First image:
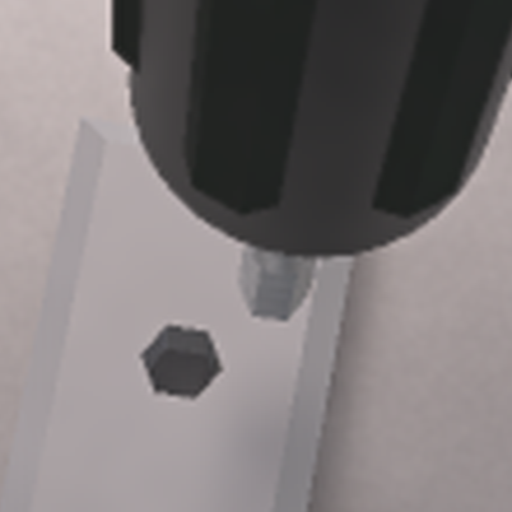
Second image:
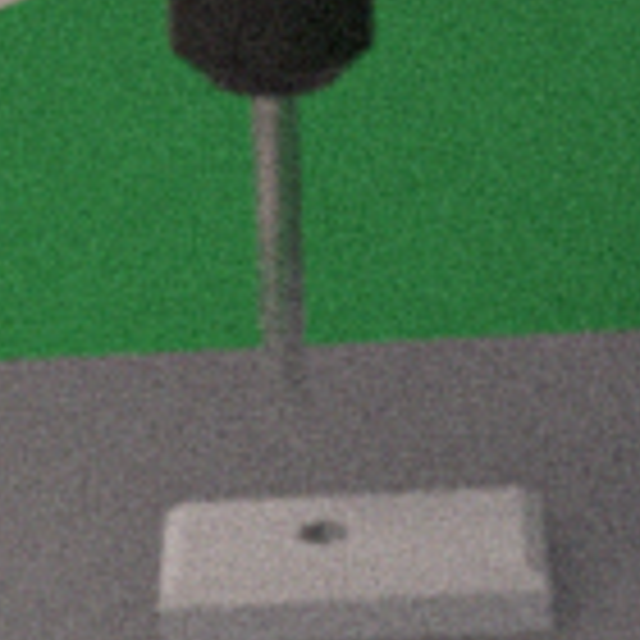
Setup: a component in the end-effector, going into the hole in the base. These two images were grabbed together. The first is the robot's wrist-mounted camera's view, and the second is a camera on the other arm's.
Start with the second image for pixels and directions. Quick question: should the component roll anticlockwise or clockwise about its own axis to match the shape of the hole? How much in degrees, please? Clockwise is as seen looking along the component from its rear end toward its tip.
clockwise, 3°
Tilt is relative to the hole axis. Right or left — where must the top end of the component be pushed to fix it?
It must be pushed to the left.
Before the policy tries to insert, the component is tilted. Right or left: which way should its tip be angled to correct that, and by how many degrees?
Right, 2 degrees
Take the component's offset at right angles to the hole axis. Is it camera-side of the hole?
No.
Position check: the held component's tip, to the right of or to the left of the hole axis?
left
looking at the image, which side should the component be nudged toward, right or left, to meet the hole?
right
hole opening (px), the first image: (181, 361)
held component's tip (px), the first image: (273, 290)
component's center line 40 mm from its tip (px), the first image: (321, 42)
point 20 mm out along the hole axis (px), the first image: (187, 249)
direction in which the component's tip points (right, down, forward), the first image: [-0.11, 0.26, 0.96]
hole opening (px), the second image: (323, 532)
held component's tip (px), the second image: (286, 434)
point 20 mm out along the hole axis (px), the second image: (309, 320)
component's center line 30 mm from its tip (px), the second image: (274, 98)
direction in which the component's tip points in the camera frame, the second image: [0.01, 0.83, 0.55]
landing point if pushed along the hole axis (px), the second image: (291, 509)
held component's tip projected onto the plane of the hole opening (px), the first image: (268, 329)
